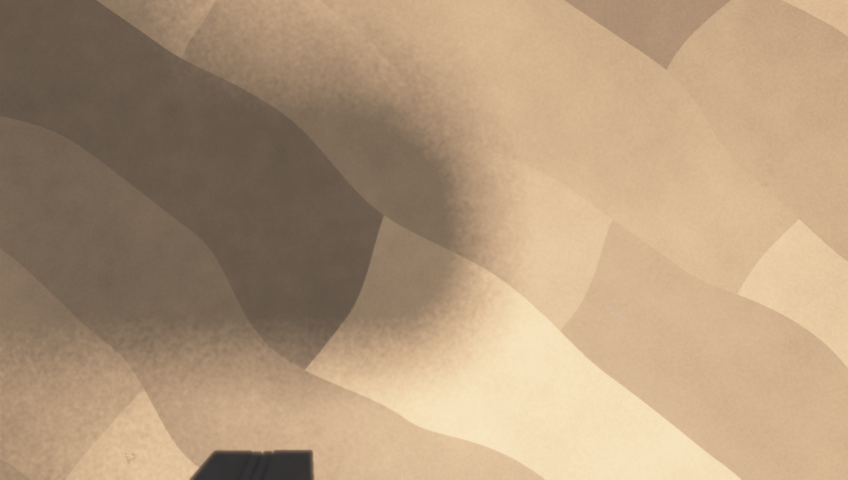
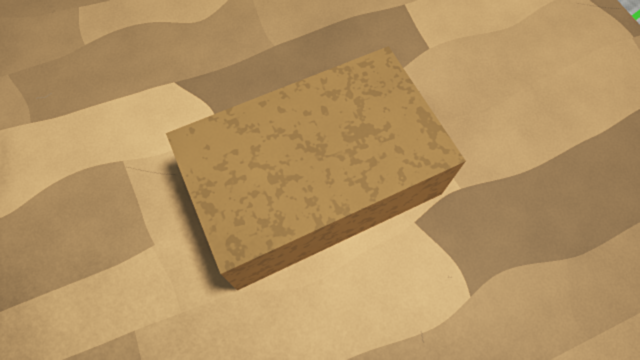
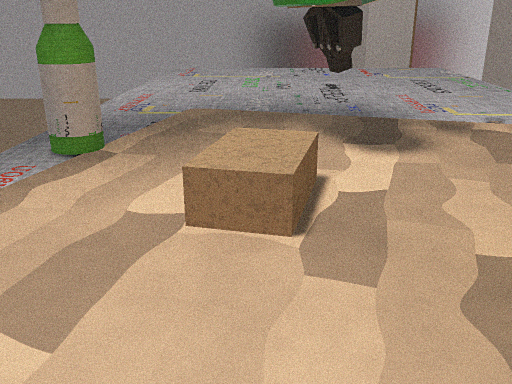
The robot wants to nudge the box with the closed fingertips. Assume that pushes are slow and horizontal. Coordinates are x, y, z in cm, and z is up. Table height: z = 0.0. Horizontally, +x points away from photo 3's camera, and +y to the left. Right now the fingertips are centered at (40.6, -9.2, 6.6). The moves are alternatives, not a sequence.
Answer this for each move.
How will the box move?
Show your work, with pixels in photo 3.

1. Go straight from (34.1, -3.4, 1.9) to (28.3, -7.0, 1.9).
Center of mass: (259, 173)
Path: (275, 142) to (334, 164)
Looking along the push, its line passes 4.9 cm left of the center of mass.
Pushing on the left turns it clockwise.
Answer: It slides, and turns clockwise by about 35° (seen from above).

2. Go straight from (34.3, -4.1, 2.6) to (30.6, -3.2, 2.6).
Center of mass: (259, 173)
Path: (284, 133) to (274, 145)
Looking along the push, its line passes 0.1 cm left of the center of mass.
That leaves almost no lever to turn it.
Answer: It slides along with almost no turn.
